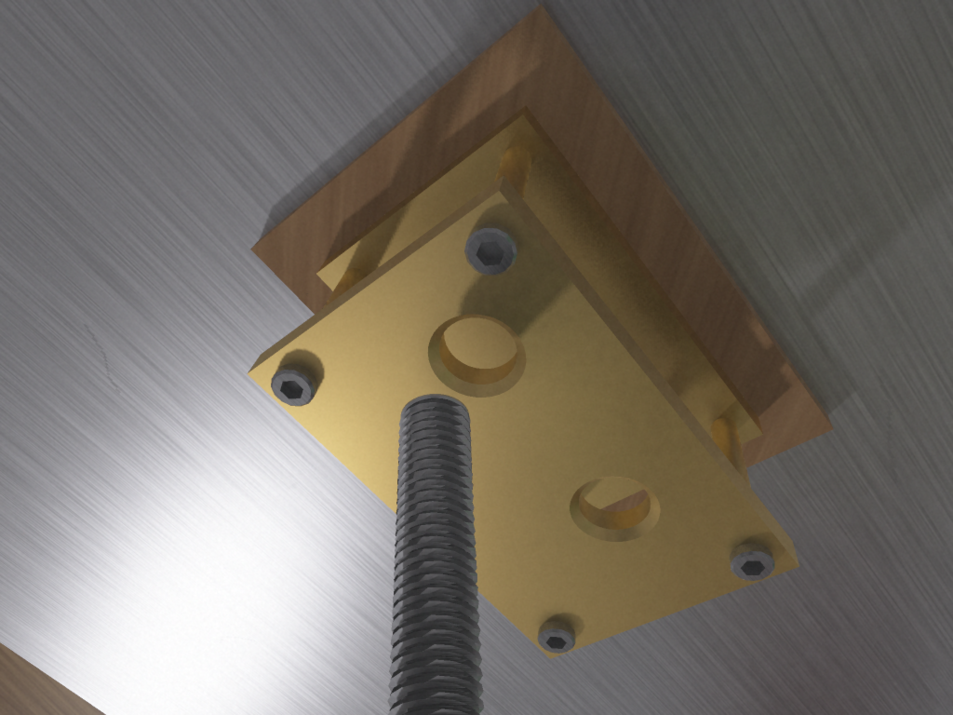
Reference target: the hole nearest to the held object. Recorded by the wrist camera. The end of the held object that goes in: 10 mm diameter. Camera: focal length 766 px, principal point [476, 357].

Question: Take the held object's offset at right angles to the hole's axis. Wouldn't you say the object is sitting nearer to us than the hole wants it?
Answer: No
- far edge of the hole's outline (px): [467, 388]
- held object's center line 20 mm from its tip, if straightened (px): [404, 518]
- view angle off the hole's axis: 34°
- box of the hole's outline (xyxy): [437, 322, 516, 389]

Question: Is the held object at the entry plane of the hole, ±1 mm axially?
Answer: no
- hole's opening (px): [476, 357]
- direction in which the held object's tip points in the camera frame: [-0.04, -0.69, 0.72]
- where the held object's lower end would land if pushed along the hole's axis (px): [444, 385]
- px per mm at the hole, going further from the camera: 5.8
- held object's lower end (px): [435, 415]

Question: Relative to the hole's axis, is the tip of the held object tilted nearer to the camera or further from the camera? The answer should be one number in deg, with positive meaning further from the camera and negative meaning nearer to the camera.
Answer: -8

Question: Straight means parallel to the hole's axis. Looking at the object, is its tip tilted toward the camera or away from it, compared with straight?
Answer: toward
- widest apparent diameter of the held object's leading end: 69 px
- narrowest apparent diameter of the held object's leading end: 46 px
